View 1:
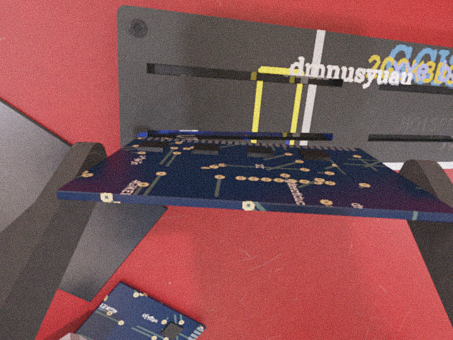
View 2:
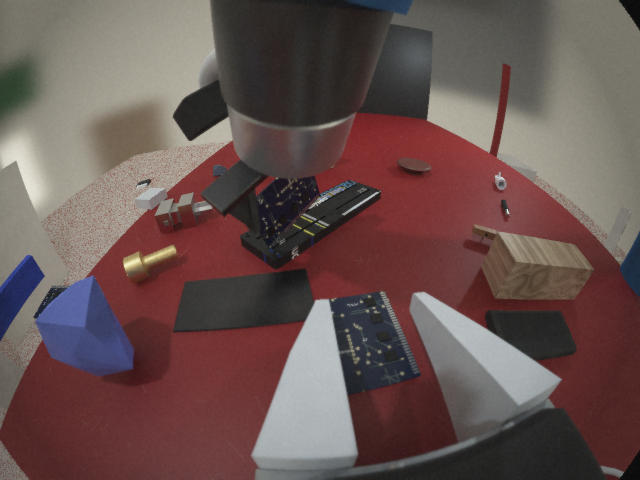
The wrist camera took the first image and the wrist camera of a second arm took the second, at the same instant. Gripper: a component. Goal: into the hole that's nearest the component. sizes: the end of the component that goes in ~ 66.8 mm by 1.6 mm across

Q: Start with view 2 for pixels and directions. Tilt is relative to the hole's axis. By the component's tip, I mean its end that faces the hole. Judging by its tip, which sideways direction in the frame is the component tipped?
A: Right
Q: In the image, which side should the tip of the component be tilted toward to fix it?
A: Left
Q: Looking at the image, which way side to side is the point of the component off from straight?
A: Right
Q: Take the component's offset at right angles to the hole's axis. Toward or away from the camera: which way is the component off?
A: Toward the camera
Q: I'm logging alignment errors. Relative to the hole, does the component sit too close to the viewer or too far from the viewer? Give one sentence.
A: It sits too close to the viewer.
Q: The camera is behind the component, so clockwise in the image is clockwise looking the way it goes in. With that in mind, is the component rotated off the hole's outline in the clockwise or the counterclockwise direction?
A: It's rotated off in the counterclockwise direction.
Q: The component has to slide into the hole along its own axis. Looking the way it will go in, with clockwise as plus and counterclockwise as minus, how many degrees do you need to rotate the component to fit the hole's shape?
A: +2°
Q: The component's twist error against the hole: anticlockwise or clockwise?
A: The twist error is anticlockwise.
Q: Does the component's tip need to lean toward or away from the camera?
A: It needs to lean toward the camera.
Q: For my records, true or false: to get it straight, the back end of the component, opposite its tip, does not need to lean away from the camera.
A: False
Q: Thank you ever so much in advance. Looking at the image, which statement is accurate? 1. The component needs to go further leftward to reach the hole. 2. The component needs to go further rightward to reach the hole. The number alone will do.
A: 2
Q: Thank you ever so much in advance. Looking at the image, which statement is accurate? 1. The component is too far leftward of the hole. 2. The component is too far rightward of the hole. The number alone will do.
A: 1
